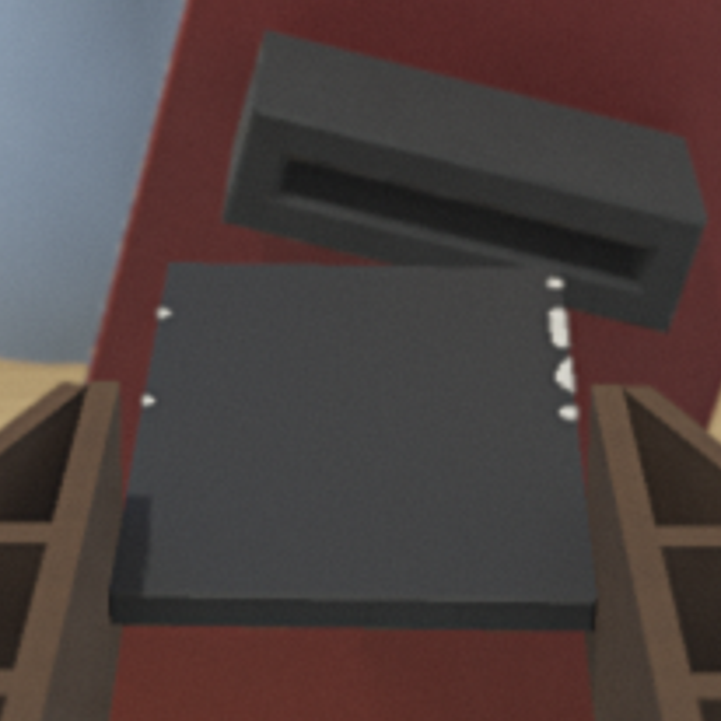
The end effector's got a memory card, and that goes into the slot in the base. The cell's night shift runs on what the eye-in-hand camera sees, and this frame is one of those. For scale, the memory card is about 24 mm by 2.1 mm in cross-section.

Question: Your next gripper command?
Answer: Tilt the memory card's rear end 4° toward the viewer, pivoting on its leading end. Twist it 15° clockwise, as seen from its rear end. Move the memory card 6.4 mm to the right. Then slide it straight in.

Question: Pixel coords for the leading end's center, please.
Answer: [363, 278]

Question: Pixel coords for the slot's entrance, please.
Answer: [464, 223]

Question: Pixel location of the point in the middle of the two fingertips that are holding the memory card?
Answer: [354, 499]

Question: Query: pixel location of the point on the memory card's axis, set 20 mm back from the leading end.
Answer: [357, 470]

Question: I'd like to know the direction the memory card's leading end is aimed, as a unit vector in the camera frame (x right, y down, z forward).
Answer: [0.00, -0.37, 0.93]
